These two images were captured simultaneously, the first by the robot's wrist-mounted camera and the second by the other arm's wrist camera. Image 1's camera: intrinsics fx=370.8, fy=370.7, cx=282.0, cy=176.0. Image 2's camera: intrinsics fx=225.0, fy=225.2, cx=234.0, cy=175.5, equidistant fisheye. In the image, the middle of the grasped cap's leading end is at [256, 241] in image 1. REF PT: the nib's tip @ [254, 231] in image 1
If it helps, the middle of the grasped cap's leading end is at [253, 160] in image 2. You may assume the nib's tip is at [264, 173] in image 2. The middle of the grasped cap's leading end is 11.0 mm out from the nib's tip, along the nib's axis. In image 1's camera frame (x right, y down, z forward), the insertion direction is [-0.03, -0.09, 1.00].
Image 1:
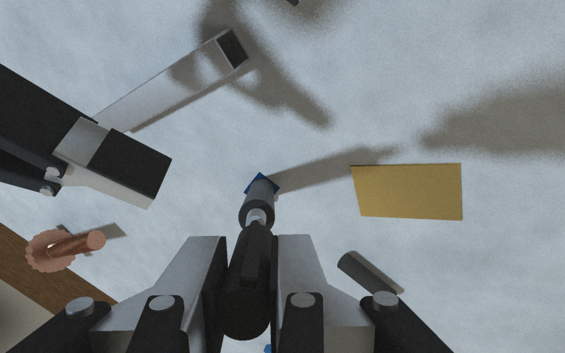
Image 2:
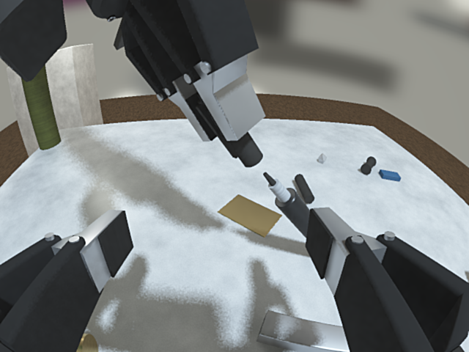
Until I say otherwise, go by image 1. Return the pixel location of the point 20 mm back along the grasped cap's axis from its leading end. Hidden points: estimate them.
[251, 266]

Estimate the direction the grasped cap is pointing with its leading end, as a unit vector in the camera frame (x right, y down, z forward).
[0.00, -0.19, 0.98]

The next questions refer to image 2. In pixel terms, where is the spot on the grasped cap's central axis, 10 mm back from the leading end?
[244, 147]

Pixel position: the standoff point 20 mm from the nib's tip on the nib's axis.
[245, 150]

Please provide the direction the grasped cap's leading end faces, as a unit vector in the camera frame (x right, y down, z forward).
[0.54, 0.69, 0.49]

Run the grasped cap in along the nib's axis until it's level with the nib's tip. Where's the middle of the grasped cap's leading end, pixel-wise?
[264, 172]

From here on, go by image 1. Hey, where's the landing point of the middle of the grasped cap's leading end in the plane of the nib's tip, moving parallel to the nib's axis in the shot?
[257, 233]

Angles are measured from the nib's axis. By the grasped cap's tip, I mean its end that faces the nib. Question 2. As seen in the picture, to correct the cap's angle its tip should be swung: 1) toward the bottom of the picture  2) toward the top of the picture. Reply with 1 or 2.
1

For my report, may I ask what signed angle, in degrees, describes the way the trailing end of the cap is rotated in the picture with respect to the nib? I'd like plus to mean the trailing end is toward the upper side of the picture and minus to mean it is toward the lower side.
-6°

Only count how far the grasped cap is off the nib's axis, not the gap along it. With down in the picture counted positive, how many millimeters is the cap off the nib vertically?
1 mm

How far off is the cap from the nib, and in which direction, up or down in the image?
1 mm down

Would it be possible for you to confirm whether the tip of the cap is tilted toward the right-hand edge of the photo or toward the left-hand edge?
It is tilted toward the right-hand edge.

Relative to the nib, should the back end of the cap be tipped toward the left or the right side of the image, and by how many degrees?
Toward the right side, 2 degrees

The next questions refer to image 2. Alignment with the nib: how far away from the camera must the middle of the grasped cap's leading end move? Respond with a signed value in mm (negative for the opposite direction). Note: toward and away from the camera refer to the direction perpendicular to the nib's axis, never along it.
-1

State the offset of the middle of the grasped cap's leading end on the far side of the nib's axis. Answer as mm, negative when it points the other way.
1

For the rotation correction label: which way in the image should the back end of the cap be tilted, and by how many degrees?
Left, 6°

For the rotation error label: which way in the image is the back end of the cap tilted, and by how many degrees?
Right, 6°
